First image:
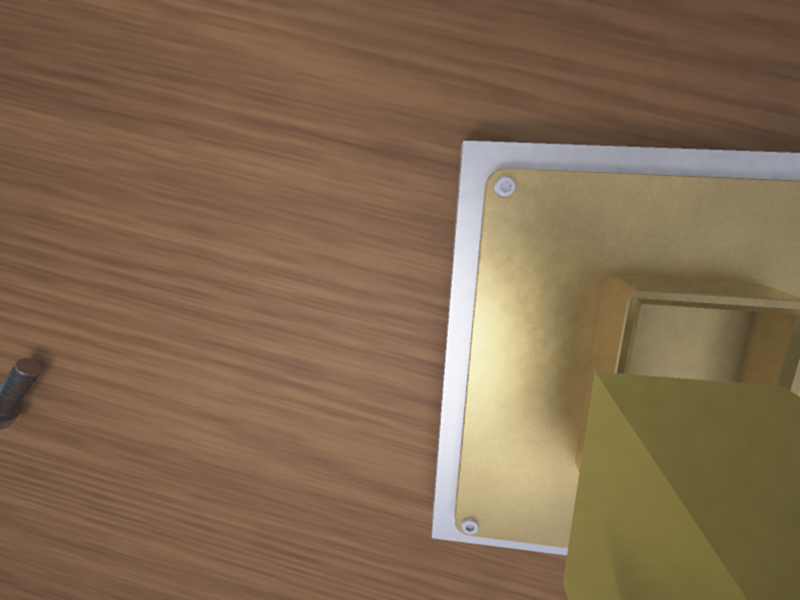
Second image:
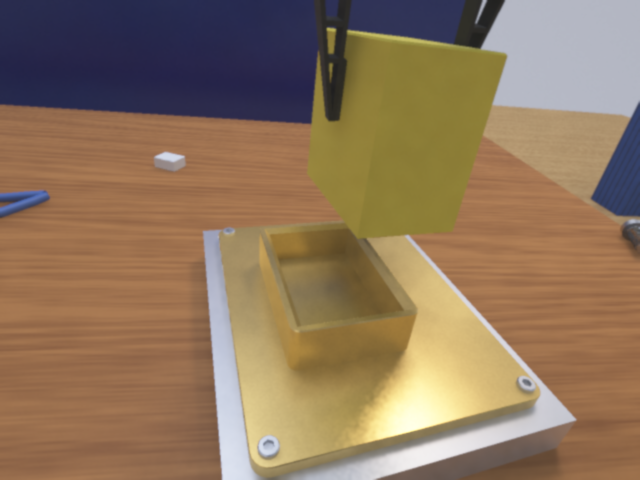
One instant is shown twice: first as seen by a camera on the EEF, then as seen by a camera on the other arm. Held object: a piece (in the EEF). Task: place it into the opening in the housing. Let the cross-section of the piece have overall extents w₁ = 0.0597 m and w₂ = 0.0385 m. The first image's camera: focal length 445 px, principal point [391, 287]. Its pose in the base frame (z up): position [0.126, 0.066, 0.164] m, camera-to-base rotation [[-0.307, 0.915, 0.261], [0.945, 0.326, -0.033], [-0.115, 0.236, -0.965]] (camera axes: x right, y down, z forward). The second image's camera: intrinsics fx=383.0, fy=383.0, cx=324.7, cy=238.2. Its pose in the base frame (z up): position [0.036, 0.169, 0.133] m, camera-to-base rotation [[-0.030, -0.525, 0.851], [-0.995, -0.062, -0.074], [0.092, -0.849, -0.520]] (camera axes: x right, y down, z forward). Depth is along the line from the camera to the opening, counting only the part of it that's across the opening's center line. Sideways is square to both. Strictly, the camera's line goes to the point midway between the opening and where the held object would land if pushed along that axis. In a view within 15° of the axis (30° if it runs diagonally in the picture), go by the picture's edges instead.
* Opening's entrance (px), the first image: [698, 414]
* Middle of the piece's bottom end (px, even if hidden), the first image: [661, 491]
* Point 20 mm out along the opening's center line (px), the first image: [744, 457]
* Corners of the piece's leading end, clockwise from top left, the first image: [596, 373], [777, 387], [720, 598], [565, 577]
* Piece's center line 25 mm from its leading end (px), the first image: [720, 585]
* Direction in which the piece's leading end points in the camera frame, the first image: [0.14, -0.26, 0.96]
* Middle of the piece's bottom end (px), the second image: [371, 200]
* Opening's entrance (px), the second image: [329, 264]
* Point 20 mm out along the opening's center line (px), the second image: [334, 222]
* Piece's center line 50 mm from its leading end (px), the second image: [395, 70]
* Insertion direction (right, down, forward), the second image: [-0.09, 0.85, 0.52]
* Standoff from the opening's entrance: 24 mm
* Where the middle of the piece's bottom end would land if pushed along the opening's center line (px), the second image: [363, 248]
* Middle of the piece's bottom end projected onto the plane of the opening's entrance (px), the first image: [622, 435]

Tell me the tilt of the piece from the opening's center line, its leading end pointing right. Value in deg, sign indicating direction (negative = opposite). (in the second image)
-1

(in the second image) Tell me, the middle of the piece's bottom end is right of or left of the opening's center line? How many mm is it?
Right, 13 mm

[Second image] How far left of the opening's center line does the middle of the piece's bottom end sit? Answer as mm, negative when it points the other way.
-13

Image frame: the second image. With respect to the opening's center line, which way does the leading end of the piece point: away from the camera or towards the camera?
Towards

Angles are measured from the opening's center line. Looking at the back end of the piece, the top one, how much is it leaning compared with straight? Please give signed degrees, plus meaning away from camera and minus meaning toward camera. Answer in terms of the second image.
+2°

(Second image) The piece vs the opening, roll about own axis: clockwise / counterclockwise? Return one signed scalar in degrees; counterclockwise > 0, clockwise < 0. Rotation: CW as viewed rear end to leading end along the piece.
1

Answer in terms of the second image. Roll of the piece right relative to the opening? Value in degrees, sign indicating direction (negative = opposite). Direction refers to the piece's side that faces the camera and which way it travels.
1

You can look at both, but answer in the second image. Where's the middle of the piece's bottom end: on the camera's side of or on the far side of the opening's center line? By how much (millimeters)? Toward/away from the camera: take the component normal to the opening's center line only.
Far side, 16 mm

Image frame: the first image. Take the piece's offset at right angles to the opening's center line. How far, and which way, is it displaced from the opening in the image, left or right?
20 mm left

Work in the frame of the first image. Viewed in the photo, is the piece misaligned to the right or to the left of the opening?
Left
